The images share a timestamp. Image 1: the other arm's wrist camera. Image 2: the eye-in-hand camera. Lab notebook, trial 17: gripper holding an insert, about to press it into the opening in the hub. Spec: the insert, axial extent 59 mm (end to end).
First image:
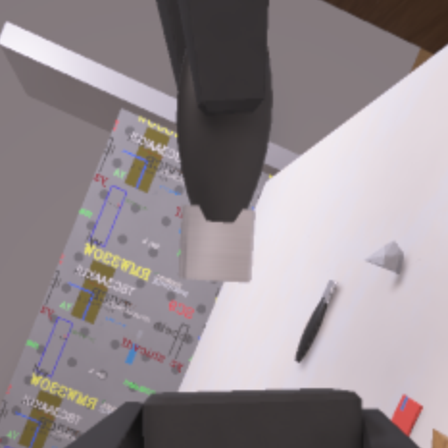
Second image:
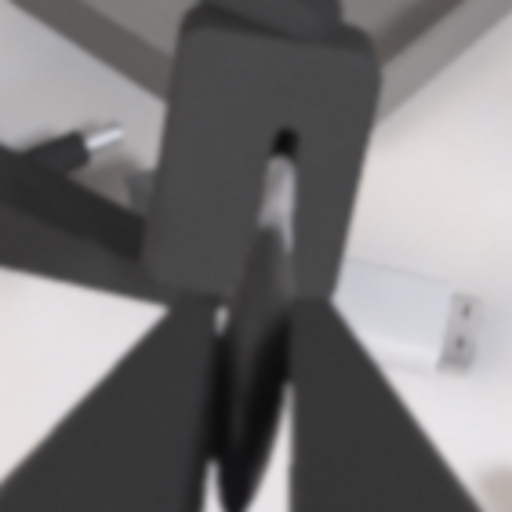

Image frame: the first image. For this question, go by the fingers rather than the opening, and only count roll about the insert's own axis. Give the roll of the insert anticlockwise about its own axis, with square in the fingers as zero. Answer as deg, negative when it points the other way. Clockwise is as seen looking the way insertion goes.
0
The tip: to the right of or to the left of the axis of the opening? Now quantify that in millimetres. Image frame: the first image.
Left, 6 mm
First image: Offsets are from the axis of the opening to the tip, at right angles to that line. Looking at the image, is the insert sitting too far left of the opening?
Yes
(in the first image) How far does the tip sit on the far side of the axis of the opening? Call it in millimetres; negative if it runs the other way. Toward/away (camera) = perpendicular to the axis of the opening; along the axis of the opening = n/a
-2
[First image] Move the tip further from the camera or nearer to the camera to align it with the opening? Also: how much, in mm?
Further, 2 mm
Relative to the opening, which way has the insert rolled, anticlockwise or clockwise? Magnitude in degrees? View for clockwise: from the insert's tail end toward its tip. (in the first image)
Anticlockwise, 10°
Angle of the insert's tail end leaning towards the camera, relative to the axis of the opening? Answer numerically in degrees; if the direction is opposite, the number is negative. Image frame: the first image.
5
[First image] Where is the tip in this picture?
(214, 280)
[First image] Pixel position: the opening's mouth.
(244, 391)
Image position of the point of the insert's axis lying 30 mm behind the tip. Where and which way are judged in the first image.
(223, 137)
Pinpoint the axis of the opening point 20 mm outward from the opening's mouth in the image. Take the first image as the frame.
(241, 298)
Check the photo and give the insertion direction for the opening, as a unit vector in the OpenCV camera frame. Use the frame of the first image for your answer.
[0.03, 1.00, -0.01]
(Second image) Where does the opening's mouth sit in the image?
(278, 180)
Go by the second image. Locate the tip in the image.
(280, 208)
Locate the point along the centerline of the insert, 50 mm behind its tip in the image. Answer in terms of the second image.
(243, 431)
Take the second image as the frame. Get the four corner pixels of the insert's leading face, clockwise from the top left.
(270, 158), (291, 159), (290, 257), (269, 256)
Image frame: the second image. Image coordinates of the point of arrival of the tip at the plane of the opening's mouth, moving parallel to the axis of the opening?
(276, 143)
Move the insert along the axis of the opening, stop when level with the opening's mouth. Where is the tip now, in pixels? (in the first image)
(217, 392)
